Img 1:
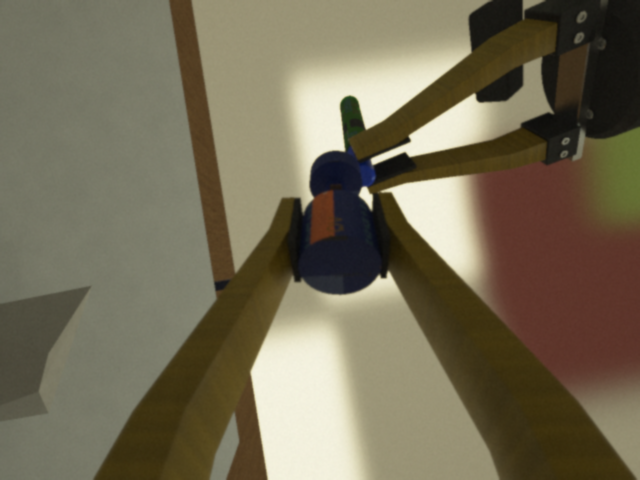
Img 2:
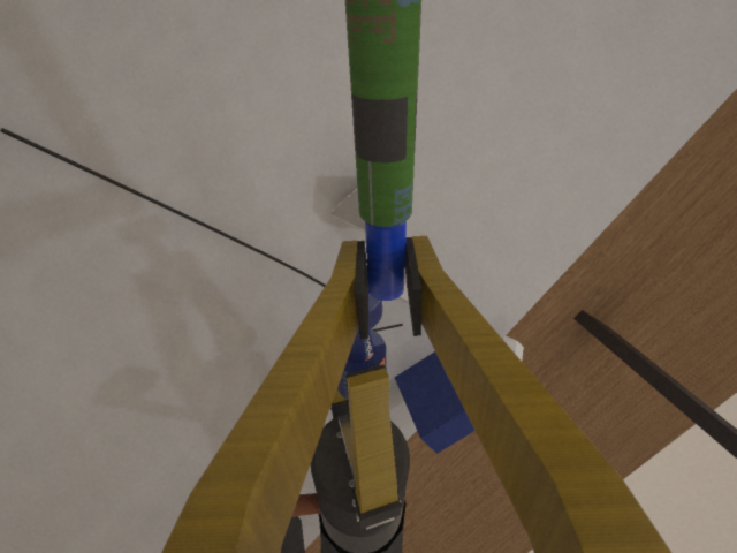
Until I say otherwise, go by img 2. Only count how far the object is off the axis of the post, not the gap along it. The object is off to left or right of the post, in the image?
Left
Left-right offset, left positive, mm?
13.2 mm
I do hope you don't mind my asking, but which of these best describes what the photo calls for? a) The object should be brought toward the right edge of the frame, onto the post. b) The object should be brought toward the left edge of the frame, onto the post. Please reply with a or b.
a
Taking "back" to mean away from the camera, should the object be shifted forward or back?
forward
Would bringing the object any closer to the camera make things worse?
No
